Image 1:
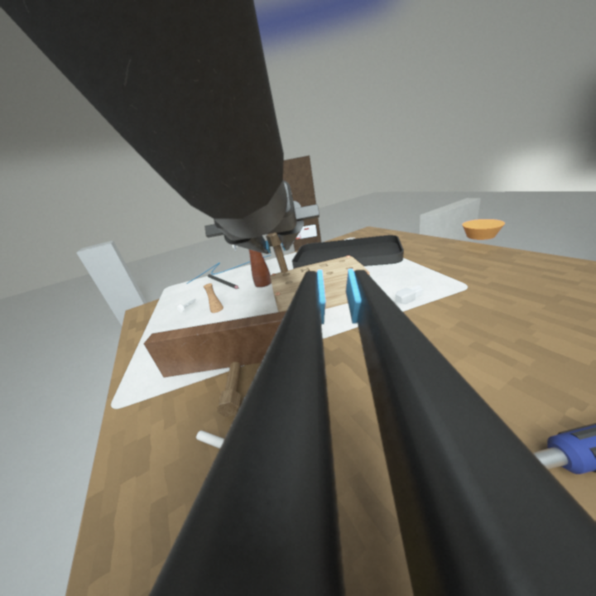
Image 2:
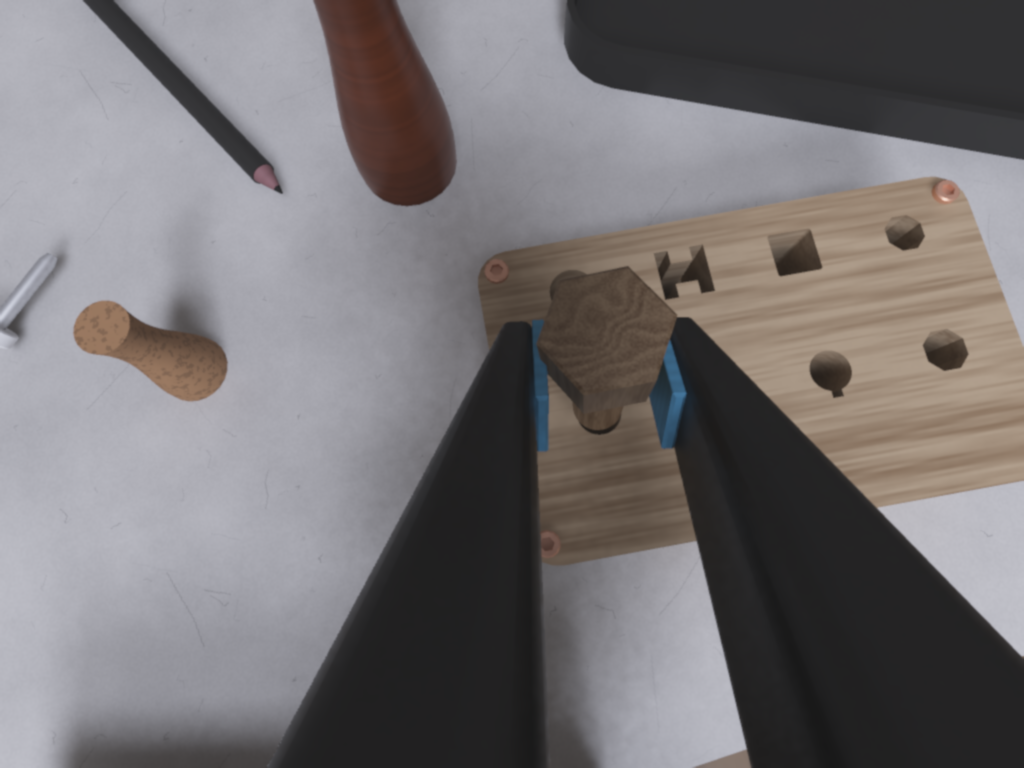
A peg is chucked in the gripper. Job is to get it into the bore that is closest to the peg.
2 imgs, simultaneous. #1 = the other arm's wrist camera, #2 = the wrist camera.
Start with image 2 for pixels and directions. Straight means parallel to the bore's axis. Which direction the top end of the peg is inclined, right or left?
It is inclined to the left.
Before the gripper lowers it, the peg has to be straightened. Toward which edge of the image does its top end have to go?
Right
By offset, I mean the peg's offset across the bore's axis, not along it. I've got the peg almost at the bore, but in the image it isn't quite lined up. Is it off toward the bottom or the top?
bottom
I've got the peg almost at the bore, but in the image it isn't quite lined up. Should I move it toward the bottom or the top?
top
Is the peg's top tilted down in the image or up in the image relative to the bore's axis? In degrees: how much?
1° up
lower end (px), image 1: (284, 271)
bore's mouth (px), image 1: (289, 282)
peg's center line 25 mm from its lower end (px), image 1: (279, 254)
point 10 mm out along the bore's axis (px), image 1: (287, 275)
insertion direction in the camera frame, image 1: [0.17, 0.87, 0.46]
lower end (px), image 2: (597, 405)
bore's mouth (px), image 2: (598, 412)
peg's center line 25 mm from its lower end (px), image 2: (600, 377)
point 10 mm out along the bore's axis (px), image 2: (603, 405)
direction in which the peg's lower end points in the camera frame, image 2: [0.11, 0.23, 0.97]
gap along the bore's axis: 17.6 mm
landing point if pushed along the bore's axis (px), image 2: (589, 418)
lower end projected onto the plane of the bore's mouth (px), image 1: (287, 283)
